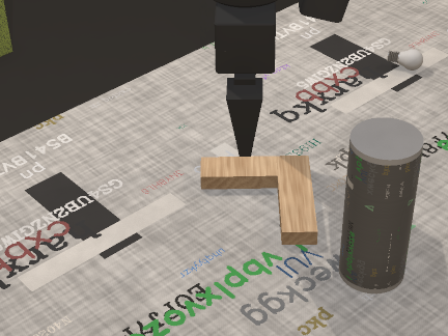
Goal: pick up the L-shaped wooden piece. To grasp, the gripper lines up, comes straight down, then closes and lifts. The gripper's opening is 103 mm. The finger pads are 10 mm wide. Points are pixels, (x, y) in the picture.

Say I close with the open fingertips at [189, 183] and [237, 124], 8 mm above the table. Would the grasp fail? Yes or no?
Yes
